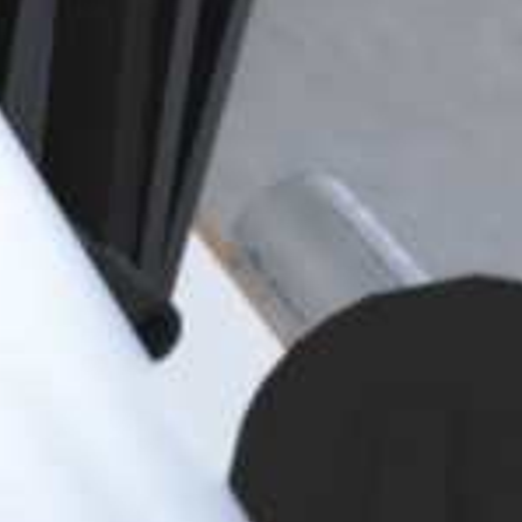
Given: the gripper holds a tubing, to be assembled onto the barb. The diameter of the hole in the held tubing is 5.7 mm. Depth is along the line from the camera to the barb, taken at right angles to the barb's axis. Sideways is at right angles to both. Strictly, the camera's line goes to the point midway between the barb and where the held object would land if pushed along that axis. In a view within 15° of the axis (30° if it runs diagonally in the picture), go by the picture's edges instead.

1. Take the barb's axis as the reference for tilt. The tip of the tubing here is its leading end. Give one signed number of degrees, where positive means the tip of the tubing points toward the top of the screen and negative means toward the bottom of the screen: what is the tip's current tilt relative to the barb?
11.3
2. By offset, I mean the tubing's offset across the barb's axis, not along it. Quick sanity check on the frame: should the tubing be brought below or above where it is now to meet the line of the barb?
Below
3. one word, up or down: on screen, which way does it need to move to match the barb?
down
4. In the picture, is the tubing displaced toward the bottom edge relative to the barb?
No
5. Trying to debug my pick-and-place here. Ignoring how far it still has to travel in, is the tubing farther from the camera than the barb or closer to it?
Farther
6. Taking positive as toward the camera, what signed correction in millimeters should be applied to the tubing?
+3.1 mm
